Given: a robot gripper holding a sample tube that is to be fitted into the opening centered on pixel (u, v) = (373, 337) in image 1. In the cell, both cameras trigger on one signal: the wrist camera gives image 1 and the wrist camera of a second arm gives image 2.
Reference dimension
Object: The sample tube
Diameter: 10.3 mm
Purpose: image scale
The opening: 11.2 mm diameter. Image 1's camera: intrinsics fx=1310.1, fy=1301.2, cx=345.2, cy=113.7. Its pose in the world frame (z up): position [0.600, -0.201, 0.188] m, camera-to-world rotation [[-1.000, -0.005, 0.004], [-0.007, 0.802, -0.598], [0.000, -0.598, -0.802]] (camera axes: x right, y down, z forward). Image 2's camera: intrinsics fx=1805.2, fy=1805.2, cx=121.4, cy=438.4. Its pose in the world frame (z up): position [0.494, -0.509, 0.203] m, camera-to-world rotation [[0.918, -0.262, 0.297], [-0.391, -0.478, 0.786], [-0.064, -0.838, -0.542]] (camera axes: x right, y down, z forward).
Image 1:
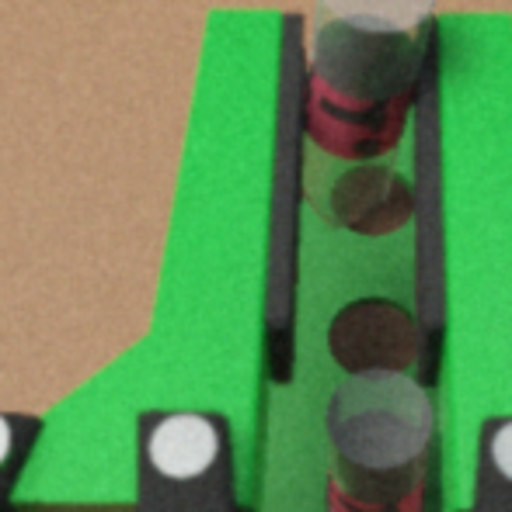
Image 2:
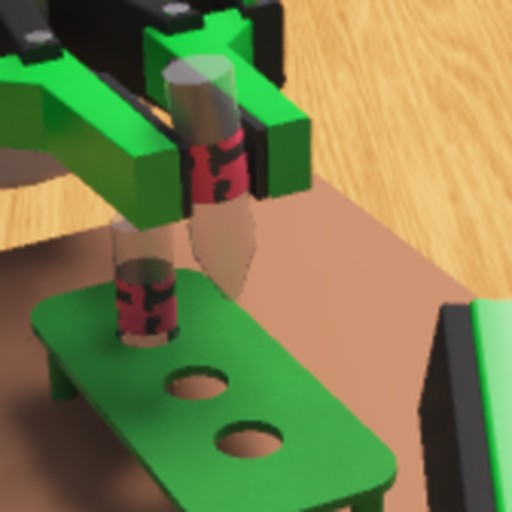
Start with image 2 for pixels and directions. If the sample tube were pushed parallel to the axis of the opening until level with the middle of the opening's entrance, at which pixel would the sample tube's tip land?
[235, 390]
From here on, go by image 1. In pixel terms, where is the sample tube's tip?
[335, 220]
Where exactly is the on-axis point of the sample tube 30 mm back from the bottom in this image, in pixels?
[366, 53]
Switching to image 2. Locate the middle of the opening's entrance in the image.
[195, 382]
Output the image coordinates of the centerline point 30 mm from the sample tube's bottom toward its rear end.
[206, 127]
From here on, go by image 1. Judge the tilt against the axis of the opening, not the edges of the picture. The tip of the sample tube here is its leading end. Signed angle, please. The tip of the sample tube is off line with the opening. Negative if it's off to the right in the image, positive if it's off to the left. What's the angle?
5.9°
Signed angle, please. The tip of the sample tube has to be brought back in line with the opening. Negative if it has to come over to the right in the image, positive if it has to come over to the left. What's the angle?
-5.9°
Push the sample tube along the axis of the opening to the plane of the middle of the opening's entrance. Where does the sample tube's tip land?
[335, 296]
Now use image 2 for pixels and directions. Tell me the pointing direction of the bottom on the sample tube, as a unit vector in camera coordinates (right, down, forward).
[0.16, 0.81, 0.56]
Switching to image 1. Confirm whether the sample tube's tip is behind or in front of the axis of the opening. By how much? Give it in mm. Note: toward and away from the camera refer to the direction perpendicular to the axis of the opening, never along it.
behind, 5.5 mm
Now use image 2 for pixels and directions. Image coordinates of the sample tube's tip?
[231, 298]
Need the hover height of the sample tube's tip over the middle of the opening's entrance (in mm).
17.4 mm
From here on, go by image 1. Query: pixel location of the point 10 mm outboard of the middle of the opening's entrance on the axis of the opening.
[375, 296]
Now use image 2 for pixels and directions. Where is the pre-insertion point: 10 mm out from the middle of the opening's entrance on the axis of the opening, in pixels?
[193, 330]
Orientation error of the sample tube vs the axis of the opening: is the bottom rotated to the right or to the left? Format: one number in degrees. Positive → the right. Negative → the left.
+5.6
